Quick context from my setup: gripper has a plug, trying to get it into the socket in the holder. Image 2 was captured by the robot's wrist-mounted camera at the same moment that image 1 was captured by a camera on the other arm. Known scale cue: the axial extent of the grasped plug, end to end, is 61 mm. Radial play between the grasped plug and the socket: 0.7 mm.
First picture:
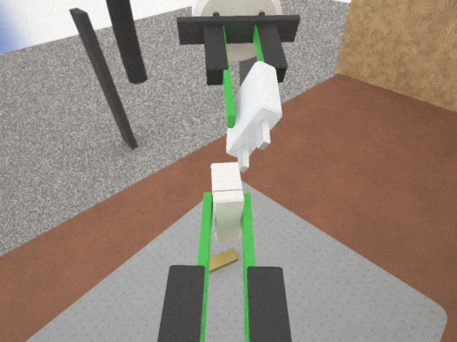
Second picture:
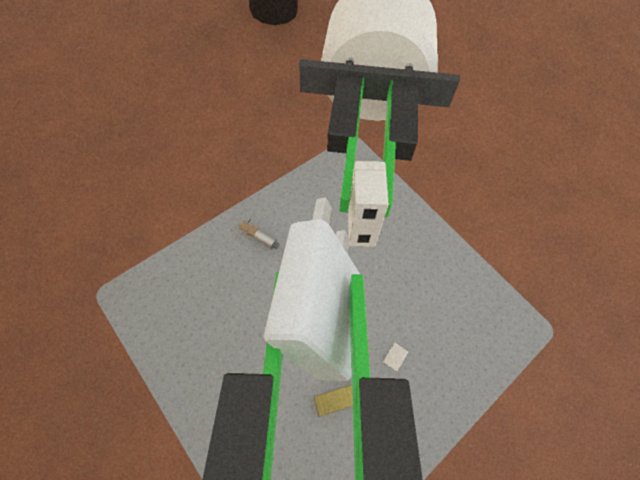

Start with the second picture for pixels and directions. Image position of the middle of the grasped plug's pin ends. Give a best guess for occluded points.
[334, 219]
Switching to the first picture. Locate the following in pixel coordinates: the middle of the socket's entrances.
[224, 186]
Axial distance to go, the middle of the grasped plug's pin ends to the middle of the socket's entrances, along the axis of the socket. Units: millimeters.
5.7 mm
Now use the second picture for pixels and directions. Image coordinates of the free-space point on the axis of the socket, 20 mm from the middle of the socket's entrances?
[368, 265]
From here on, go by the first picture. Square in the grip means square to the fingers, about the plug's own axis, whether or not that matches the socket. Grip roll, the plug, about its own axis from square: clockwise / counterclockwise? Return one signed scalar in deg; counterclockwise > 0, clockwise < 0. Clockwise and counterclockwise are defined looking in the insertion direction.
24.4
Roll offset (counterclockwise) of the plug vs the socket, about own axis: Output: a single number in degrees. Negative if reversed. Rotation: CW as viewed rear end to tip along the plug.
24.7
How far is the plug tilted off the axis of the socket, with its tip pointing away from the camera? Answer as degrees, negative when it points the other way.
3.7
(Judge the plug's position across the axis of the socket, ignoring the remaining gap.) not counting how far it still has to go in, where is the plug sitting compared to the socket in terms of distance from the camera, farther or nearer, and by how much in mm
nearer, 12.6 mm
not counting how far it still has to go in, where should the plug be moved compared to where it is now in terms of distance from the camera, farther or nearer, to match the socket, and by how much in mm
farther, 12.6 mm
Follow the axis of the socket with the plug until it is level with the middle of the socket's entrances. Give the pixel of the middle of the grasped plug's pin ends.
[254, 165]
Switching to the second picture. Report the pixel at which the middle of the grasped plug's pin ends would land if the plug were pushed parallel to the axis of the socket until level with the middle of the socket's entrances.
[334, 207]
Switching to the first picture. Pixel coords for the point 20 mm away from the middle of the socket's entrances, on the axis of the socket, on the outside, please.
[221, 160]
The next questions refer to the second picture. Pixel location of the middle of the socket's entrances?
[366, 227]
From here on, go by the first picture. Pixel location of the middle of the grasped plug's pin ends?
[252, 158]
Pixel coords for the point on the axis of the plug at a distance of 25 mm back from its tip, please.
[251, 126]
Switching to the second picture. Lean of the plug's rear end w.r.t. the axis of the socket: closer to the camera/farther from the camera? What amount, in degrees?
5.4 deg closer
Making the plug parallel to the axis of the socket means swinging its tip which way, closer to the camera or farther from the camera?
Closer
